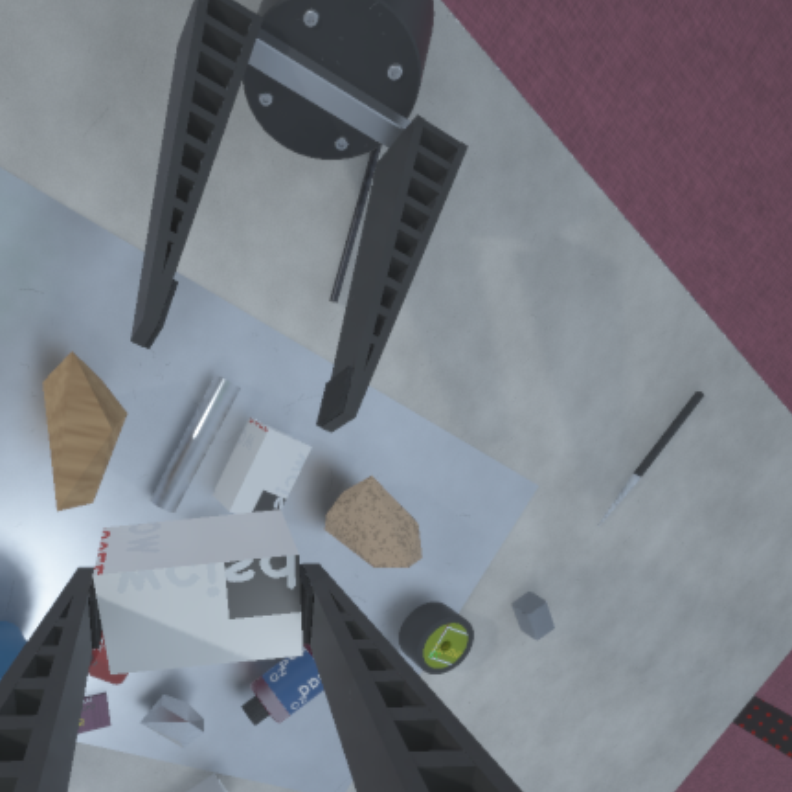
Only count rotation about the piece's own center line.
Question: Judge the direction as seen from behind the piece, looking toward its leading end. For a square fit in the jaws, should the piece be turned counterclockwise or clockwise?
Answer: Clockwise

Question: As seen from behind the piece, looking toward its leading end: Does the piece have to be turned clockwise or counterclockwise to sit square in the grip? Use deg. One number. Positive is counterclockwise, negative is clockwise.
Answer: -5

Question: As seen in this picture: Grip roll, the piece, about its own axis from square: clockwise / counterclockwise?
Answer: Counterclockwise

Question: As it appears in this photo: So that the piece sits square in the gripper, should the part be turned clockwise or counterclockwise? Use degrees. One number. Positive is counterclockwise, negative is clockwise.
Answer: -5
